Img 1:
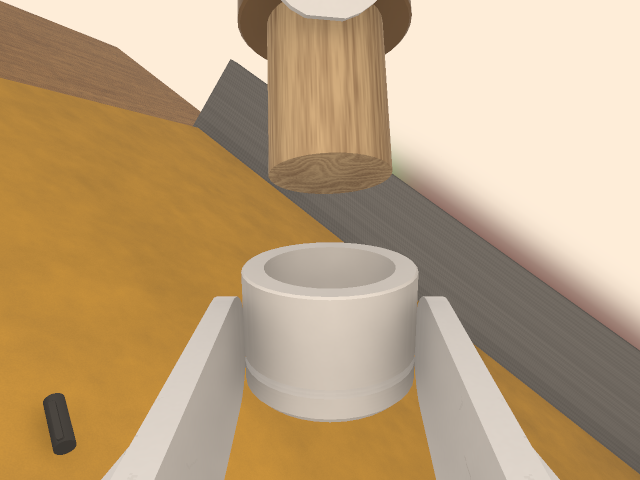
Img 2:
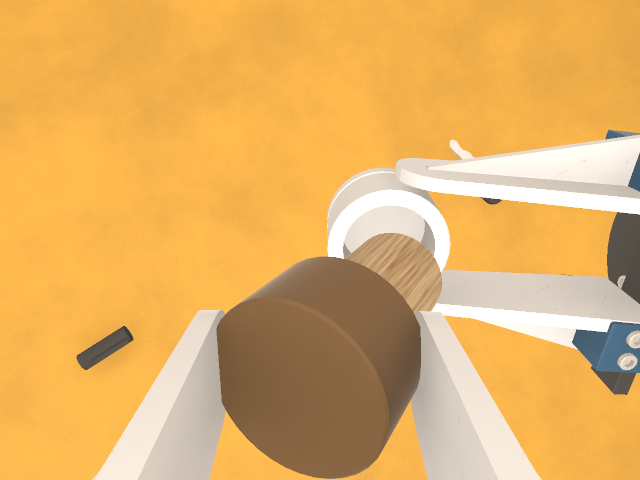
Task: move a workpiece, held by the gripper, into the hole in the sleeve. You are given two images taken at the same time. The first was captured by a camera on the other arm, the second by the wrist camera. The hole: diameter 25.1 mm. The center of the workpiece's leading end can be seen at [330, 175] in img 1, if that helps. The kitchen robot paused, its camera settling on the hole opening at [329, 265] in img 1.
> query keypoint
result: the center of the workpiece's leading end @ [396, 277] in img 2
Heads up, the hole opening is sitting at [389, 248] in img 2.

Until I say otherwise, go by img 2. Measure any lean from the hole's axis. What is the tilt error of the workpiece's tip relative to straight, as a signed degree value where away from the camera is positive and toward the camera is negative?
+10°
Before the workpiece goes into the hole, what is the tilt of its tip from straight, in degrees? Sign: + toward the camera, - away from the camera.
-10°
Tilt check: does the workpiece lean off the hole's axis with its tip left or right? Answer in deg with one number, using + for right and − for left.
26
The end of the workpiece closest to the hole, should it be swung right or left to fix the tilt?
It should be swung left.
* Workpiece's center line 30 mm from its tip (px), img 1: [324, 30]
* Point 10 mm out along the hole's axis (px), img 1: [329, 214]
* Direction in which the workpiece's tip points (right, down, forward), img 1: [0.03, 0.98, -0.22]
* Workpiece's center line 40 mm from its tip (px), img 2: [318, 363]
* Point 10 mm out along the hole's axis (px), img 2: [393, 264]
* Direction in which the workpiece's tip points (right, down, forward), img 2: [0.46, -0.32, 0.83]
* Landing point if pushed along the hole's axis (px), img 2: [388, 248]
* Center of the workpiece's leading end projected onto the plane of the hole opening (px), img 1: [330, 264]
